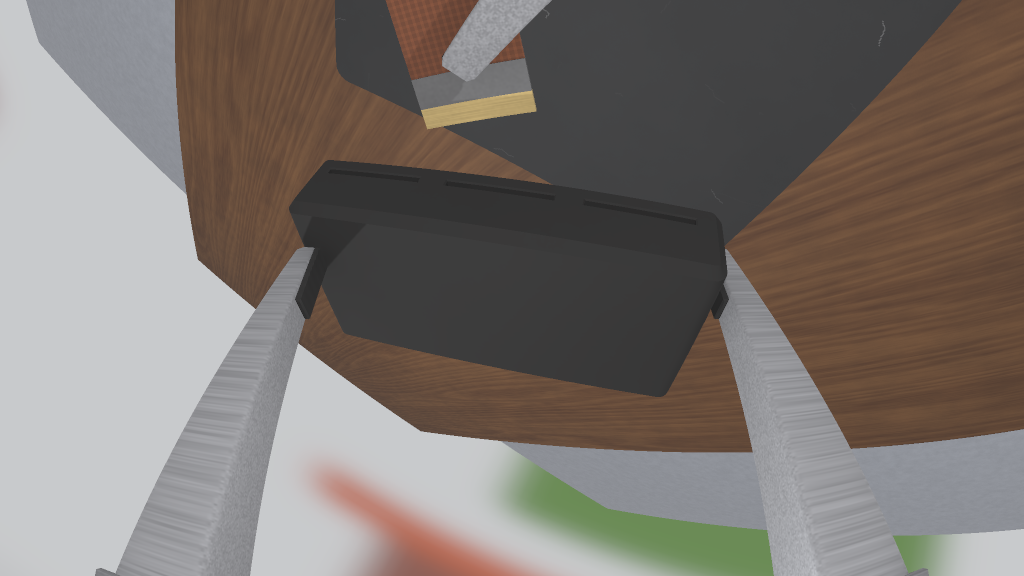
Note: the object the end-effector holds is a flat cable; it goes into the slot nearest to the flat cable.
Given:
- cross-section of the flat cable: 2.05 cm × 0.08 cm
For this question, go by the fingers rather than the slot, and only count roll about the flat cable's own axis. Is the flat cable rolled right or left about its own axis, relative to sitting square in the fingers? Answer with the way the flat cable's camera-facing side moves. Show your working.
Across its tip, its midline runs from (428, 128) to (536, 110)
Square in the fingers, that would run from (426, 131) to (536, 107)
So it's rolled about 9° left
Final answer: left
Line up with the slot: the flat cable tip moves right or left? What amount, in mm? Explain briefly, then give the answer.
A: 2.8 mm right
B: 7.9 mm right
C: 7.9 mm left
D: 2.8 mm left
Tip at (480, 119), slot at (498, 189)
Gap along the axis ≈ 12.8 mm
Pushed straight in, it lands at (483, 175)
Its miss has a component of 14.5 px left
Scale that way ≈ 5.19 px/mm
Offset = 14.5 / 5.19 = 2.8 mm
Final answer: A
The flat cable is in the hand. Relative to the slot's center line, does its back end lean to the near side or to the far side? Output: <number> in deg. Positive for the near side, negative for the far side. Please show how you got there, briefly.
If it were straight, the flat cable would be seen about 61° from end-on
It's seen about 69° from end-on
Its back end leans 69 - 61 = 8° to the far side, so its tip points to the near side
Final answer: -8
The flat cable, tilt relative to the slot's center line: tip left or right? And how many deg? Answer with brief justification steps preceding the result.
Tip at (480, 119)
20 mm back along its center line: (451, 13)
If it were straight, that would be at (475, 13)
The difference has a component of 24.5 px left
At about 6.21 px/mm, that's 24.5 / 6.21 = 3.9 mm
Its back end leans asin(3.9 / 20) = 11° that way, so its tip points right
Final answer: right, 11°
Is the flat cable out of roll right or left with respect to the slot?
right
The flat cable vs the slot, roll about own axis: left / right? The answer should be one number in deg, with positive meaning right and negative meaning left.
7
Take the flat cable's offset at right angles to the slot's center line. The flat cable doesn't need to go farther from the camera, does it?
No, it doesn't.
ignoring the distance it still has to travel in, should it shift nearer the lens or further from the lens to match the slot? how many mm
nearer the lens, 4.6 mm
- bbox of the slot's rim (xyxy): [444, 180, 554, 199]
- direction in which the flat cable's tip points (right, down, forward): [0.21, 0.72, 0.66]
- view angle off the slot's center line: 52°
